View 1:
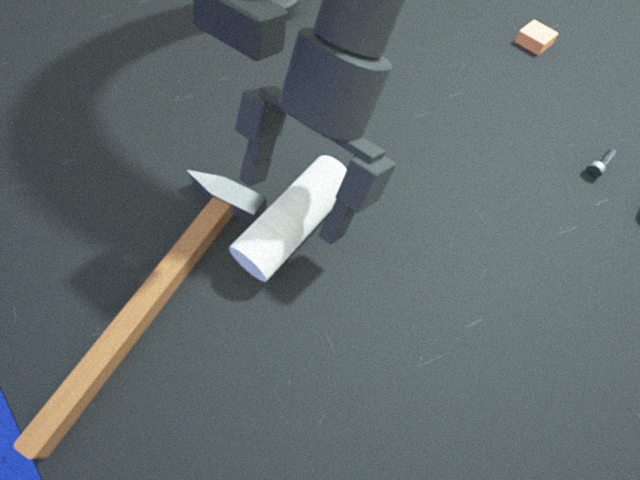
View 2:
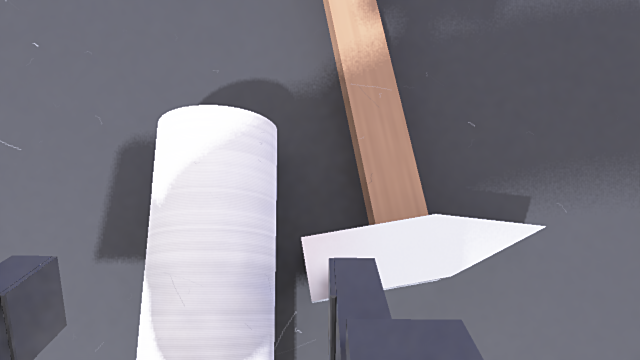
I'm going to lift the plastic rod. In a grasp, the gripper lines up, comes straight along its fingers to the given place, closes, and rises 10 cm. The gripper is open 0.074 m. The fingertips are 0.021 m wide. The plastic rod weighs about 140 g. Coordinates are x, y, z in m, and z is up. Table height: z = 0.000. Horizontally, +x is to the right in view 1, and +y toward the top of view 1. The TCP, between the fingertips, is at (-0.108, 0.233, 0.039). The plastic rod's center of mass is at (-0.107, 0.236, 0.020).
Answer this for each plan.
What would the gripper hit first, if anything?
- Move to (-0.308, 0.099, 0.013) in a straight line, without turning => The plastic rod
